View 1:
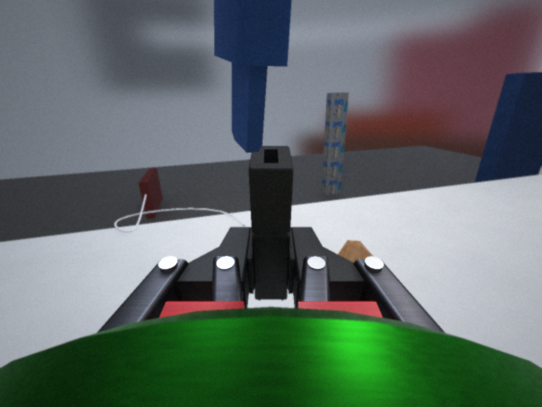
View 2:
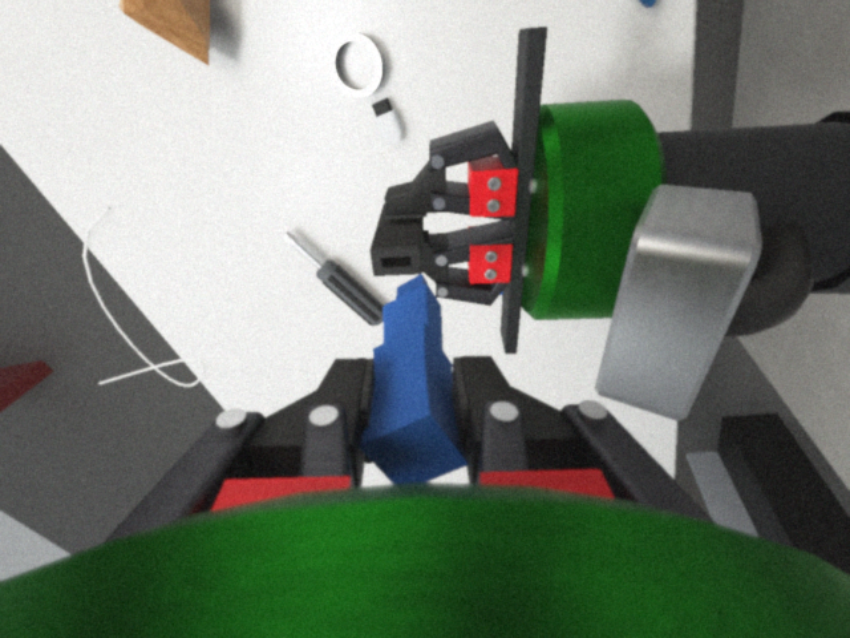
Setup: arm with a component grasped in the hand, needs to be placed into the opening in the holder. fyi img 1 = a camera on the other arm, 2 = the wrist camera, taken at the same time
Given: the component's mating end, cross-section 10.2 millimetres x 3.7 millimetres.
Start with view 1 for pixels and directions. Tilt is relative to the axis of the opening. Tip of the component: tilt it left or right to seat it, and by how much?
Right by 5°
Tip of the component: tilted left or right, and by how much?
Left by 5°
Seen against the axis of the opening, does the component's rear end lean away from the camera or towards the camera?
towards
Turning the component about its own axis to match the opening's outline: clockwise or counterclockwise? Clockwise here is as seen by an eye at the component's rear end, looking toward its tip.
clockwise
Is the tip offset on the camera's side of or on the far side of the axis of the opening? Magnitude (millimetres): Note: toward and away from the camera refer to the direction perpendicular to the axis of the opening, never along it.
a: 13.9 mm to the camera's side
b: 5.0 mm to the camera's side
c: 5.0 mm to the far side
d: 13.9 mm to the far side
b
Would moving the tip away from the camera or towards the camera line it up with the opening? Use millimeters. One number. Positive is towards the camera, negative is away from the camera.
-5.0
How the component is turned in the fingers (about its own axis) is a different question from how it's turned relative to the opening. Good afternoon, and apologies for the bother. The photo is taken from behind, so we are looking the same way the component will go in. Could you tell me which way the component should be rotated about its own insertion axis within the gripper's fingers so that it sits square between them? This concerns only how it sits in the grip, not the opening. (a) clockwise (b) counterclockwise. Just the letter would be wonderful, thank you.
a
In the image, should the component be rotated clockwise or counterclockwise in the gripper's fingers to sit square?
clockwise
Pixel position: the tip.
x=246, y=145
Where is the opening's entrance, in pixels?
x=271, y=155
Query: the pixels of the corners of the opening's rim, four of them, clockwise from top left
x=264, y=149, x=277, y=149, x=278, y=163, x=263, y=163
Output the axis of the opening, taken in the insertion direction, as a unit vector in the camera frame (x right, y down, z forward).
[0.00, 0.86, 0.51]
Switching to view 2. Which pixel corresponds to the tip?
x=412, y=283
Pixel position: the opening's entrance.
x=396, y=262
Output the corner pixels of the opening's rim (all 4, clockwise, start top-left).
x=380, y=257, x=410, y=256, x=411, y=266, x=381, y=267
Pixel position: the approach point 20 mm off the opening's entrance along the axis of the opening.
x=391, y=291
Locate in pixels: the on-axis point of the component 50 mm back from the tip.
x=413, y=371
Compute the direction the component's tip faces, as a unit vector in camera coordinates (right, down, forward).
[-0.03, -0.50, 0.87]
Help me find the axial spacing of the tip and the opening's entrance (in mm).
4.6 mm
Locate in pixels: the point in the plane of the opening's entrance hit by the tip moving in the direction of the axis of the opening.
x=412, y=276
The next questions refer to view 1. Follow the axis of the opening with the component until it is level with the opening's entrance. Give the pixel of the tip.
x=247, y=163
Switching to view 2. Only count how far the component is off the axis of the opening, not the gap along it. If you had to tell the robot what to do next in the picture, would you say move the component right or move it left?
I'd say move it left.
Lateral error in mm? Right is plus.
6.3 mm
